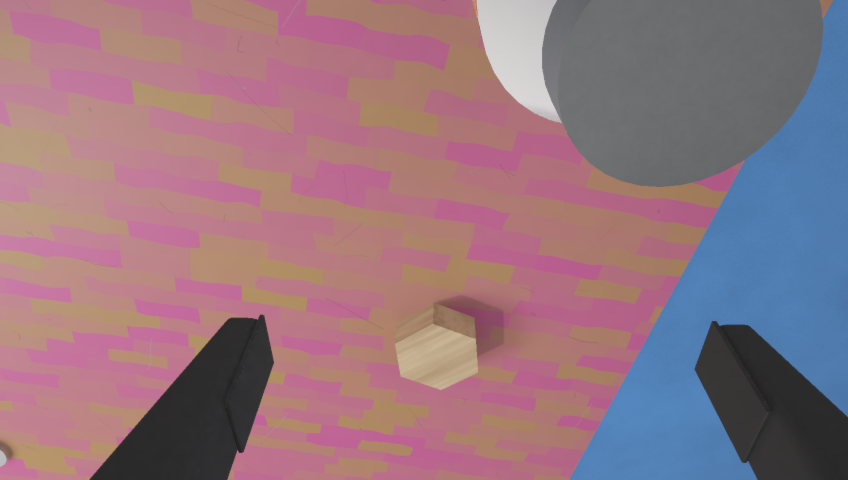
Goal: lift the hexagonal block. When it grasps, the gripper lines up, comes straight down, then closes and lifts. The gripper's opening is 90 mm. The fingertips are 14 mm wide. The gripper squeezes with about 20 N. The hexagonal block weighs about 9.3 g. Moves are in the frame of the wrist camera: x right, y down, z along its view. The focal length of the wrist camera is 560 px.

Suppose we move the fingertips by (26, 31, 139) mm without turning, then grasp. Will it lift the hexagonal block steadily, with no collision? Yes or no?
No
